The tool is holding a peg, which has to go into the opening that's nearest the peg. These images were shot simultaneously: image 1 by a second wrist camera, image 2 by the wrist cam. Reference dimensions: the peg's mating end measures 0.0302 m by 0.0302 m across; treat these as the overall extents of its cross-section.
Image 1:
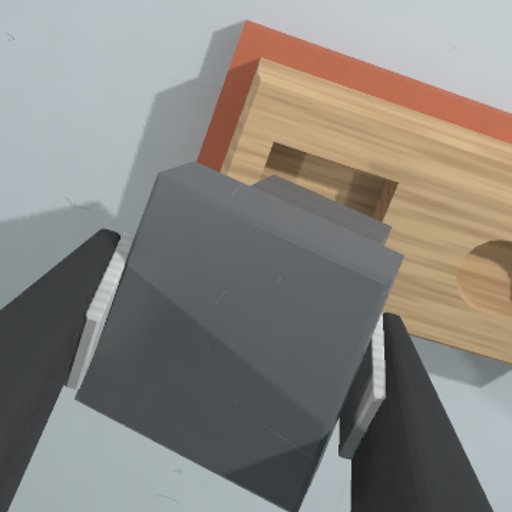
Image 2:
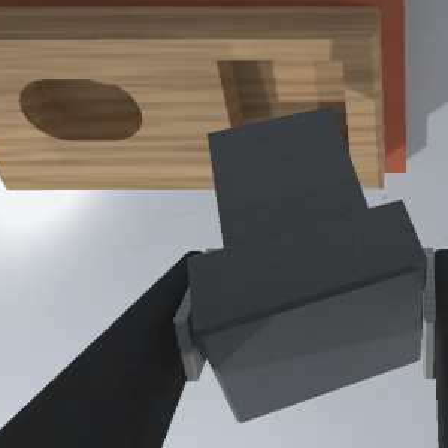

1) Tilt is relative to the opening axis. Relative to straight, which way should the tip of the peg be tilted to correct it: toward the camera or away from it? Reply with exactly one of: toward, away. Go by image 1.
toward

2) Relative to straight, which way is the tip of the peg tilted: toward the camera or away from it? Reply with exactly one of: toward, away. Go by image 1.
away

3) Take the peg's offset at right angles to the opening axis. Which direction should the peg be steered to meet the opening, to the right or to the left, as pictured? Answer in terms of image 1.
It should be steered to the right.

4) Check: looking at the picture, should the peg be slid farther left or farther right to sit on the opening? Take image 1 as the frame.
Farther right

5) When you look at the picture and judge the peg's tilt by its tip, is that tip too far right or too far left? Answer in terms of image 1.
The tip is too far right.

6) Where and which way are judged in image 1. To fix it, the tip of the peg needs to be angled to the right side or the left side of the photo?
It needs to be angled to the left side.

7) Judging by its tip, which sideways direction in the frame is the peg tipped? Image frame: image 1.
Right
